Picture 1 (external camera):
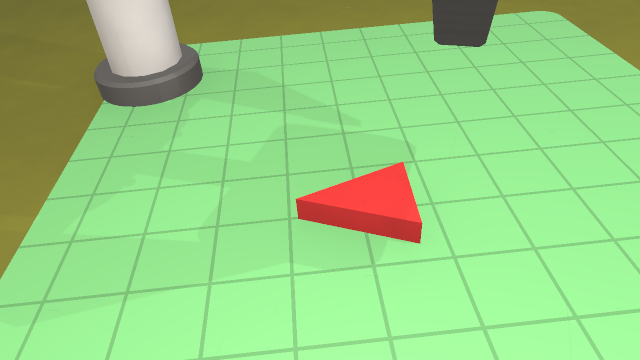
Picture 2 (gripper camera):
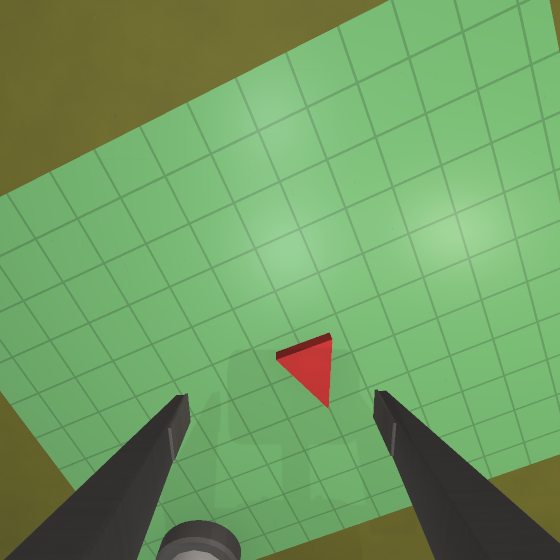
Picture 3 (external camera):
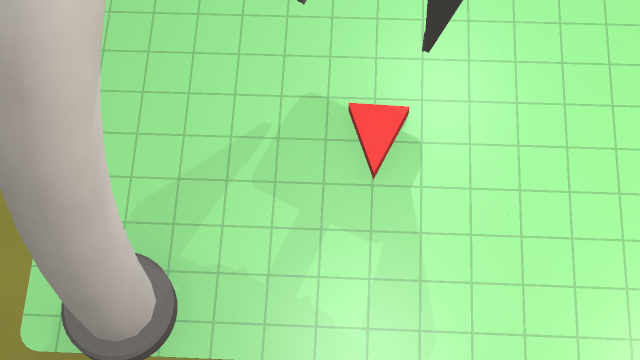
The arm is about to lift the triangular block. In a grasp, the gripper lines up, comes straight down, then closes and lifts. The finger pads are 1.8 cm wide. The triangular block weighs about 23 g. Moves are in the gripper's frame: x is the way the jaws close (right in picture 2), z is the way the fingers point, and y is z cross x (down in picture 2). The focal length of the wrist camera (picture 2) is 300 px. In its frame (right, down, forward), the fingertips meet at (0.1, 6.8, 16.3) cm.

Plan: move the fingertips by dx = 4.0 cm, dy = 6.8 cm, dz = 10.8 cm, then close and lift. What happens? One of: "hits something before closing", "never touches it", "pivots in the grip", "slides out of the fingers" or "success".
success

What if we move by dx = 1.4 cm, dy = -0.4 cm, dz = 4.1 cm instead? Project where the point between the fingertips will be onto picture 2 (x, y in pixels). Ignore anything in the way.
(302, 361)

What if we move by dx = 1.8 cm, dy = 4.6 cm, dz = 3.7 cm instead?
(308, 428)

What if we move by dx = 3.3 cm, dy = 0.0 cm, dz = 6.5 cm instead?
(323, 349)

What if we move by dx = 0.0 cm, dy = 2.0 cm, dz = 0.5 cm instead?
(282, 429)

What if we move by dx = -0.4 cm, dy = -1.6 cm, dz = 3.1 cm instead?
(273, 351)

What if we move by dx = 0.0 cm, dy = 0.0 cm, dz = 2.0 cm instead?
(281, 383)

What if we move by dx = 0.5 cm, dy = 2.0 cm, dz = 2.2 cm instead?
(290, 409)
